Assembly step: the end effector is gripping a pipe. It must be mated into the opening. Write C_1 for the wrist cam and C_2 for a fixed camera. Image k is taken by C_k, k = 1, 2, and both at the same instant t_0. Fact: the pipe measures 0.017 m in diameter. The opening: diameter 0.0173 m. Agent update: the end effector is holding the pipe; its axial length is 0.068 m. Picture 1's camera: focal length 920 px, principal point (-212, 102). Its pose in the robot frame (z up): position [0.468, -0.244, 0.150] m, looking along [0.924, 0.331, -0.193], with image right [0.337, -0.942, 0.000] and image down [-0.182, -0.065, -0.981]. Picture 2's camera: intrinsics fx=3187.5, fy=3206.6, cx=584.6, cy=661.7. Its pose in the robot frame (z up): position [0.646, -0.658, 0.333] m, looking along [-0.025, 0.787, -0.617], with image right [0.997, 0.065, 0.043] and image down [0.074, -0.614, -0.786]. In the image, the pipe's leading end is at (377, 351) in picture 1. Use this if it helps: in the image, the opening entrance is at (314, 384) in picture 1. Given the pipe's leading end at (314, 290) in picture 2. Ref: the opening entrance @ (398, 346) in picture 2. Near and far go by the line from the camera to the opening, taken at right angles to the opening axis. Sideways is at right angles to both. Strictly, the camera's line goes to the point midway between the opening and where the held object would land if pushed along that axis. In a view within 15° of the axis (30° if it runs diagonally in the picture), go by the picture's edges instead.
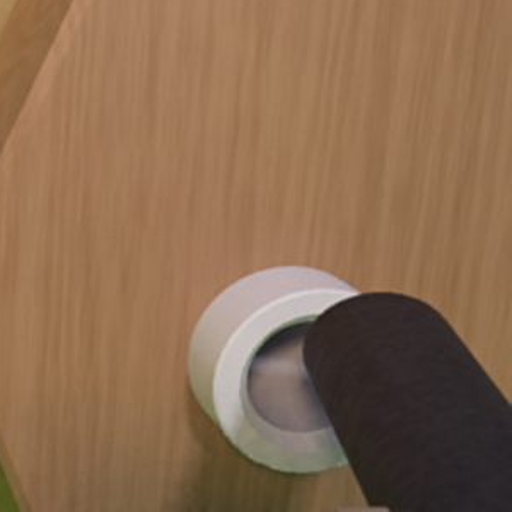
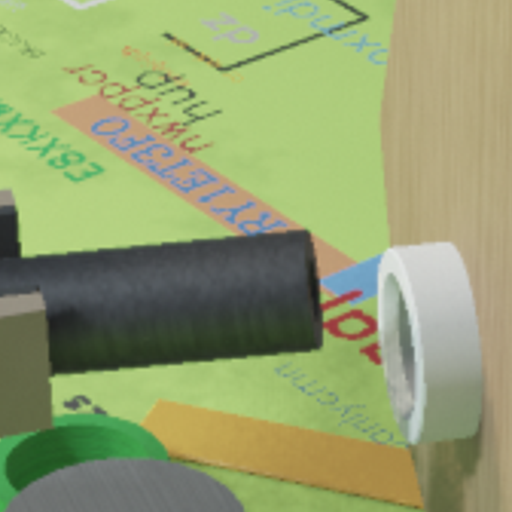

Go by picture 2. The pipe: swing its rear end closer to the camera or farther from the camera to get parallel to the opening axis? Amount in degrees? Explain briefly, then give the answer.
If it were straight, the pipe would be seen about 80° from end-on
It's seen about 96° from end-on
Its rear end leans 96 - 80 = 16° farther from the camera, so its tip points closer to the camera
=> Closer, 16°

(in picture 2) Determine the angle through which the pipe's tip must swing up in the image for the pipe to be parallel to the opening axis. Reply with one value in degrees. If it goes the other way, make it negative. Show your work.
Tip at (314, 290)
30 mm back along its center line: (102, 310)
If it were straight, that would be at (100, 313)
The difference has a component of 3.9 px up in the image
At about 7.29 px/mm, that's 3.9 / 7.29 = 0.5 mm
Its rear end leans asin(0.5 / 30) = 1° that way, so its tip points down in the image
=> 1

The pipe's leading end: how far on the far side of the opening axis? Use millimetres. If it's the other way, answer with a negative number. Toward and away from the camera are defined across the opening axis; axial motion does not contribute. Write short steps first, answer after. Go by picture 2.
Picture 2: tip at (314, 290), opening at (398, 346)
Picture 1: tip at (377, 351), opening at (314, 384)
Let g be the gap along the axis, d the offset away from picture 2's camera, and s the offset downward in picture 2
s ≈ -9.3 mm
In picture 2 it looks 10.8 mm out along the axis: 0.98 g + 0.2 d = 10.8
In picture 1 it looks -8.1 mm across the axis (down is positive): 0.96 d + 0.28 s = -8.1
Solving: g = 12.2 mm, d = -5.7 mm
=> -5.7
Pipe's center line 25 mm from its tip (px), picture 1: (463, 493)
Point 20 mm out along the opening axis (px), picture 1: (409, 467)
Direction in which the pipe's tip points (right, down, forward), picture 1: [0.25, -0.32, 0.91]
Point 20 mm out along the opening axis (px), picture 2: (261, 363)
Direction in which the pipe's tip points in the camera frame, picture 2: [1.00, -0.09, -0.04]
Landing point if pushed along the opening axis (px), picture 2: (398, 280)
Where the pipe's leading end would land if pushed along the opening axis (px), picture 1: (322, 311)

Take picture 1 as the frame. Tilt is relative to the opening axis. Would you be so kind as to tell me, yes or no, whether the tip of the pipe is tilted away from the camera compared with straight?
Yes

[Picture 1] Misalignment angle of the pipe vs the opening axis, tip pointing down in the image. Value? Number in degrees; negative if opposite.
-15
